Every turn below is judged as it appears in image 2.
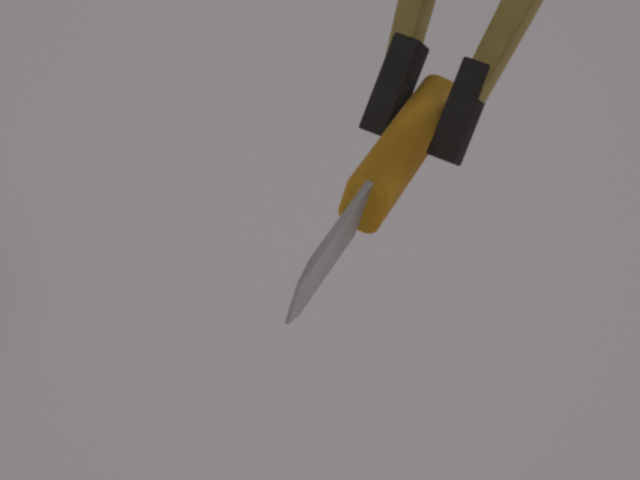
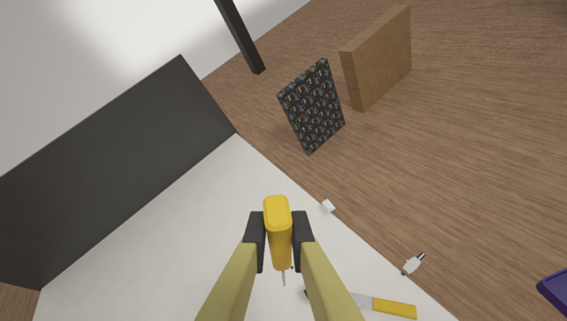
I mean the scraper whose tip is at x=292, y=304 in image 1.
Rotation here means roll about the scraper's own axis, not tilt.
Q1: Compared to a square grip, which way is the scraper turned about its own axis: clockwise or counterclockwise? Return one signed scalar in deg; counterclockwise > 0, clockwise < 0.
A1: 8
